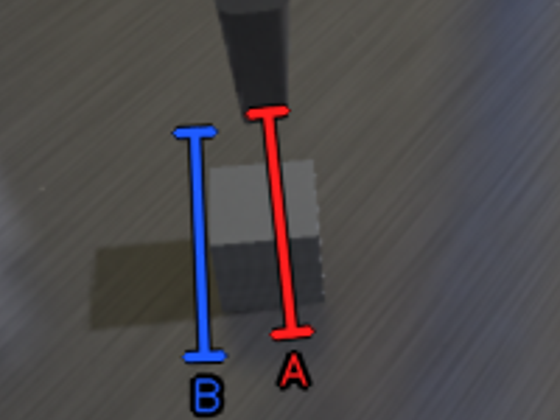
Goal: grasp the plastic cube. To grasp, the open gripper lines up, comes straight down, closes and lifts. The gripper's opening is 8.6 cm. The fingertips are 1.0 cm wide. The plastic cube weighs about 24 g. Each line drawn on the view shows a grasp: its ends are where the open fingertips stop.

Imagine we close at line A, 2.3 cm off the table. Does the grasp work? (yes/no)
yes
